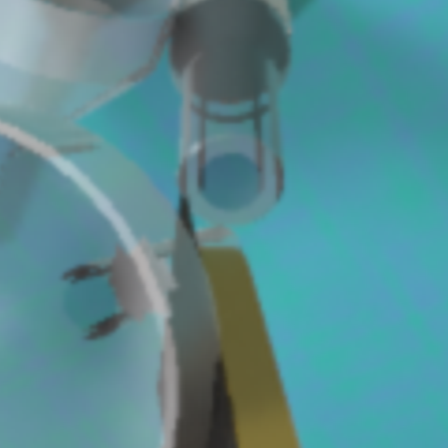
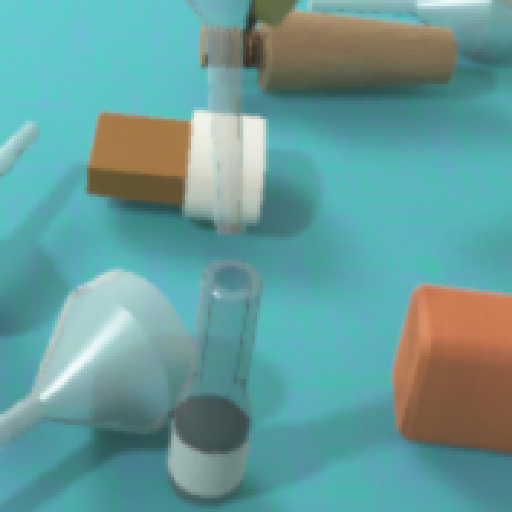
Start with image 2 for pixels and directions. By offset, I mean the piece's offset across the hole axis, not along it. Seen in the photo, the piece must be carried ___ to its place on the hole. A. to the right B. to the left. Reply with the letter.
A
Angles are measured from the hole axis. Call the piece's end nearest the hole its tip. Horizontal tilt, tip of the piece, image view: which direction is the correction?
Left
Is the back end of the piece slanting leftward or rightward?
It slants leftward.
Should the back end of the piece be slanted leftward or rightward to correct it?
It should be slanted rightward.
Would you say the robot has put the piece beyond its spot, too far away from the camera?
No
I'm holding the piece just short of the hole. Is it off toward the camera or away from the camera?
It's off toward the camera.
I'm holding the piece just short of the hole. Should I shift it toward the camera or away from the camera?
I should shift it away from the camera.
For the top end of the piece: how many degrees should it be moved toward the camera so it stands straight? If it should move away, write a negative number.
+26°
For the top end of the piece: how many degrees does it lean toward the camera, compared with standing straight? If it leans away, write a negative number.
-26°
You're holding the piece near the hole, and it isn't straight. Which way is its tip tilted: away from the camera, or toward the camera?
toward
